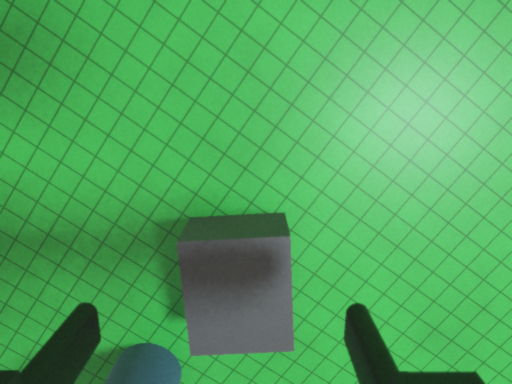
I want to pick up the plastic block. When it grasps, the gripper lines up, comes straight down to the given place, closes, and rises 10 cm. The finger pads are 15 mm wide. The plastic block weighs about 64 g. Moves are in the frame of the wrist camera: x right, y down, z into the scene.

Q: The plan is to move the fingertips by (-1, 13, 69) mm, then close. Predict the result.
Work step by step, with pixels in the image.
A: Open fingertips: (159, 297) and (306, 298)
Their height above the table: 7 mm
Way in: clear.
The fingers overlap it by 23 mm from their tips.
Width at the pads: 44 mm
Once gripped, the pads press on it head-on.
Weight: about 64 g
Center of mass: (239, 281), 13 mm horizontally from the middle of where it's gripped
The pads can hold that.
Answer: It's held firmly, and lifts cleanly.

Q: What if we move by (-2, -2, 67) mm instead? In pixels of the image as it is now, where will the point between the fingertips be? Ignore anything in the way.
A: (231, 267)

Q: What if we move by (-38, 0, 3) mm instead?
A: (95, 319)

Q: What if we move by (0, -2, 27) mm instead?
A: (230, 290)

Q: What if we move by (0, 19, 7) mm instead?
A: (224, 375)

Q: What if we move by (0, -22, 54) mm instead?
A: (233, 229)
